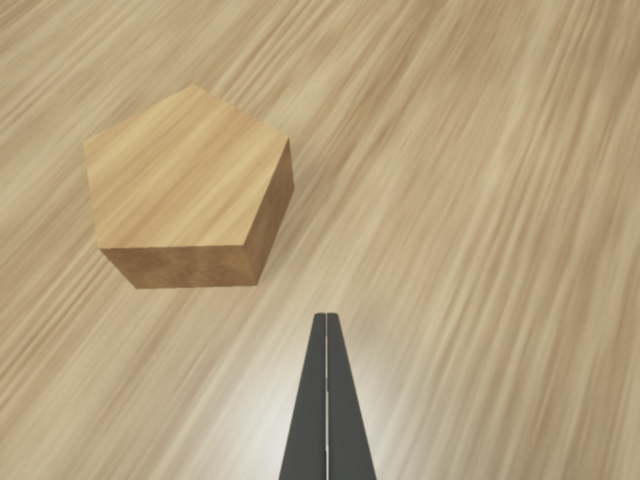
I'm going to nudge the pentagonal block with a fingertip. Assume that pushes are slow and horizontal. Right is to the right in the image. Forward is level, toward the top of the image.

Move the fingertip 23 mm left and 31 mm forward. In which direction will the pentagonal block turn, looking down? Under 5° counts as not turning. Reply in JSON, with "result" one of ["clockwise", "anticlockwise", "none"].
{"result": "none"}

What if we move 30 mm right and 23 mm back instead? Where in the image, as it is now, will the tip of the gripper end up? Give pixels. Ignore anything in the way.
[458, 420]
